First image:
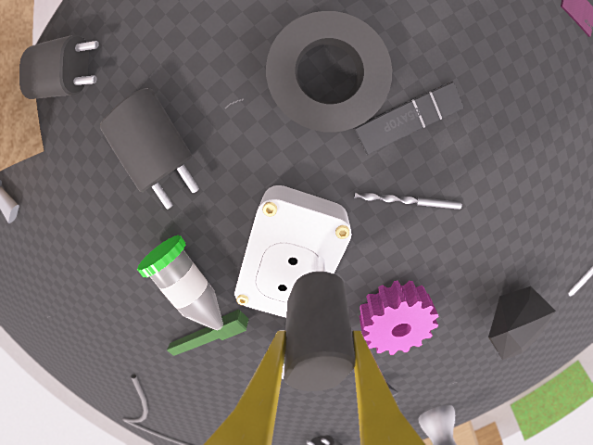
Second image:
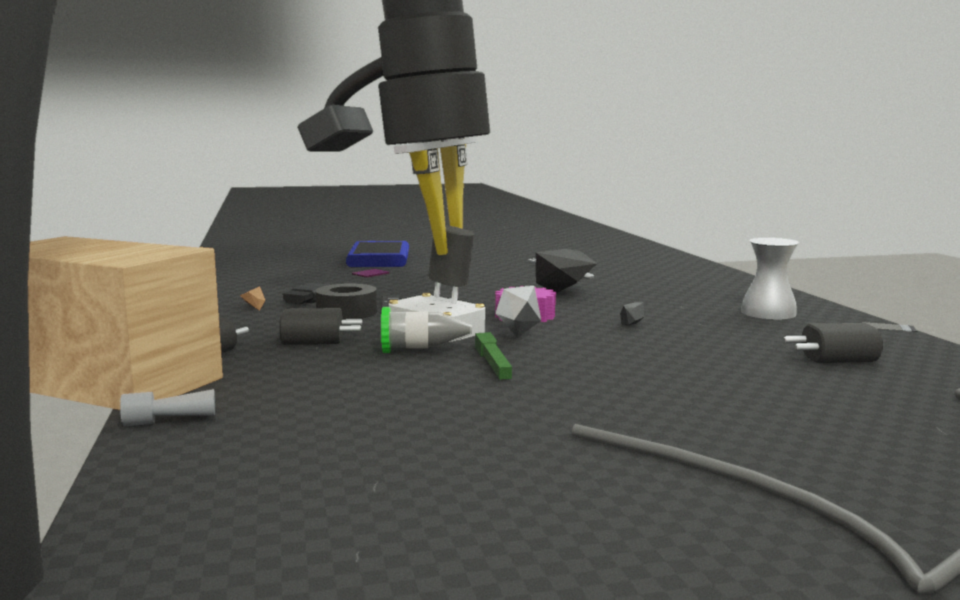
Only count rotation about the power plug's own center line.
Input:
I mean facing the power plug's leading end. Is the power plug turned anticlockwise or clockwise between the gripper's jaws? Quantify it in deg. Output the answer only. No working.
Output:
Anticlockwise, 19°

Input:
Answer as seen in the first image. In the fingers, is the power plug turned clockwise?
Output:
Yes

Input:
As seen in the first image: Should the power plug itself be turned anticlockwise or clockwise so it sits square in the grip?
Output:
Anticlockwise
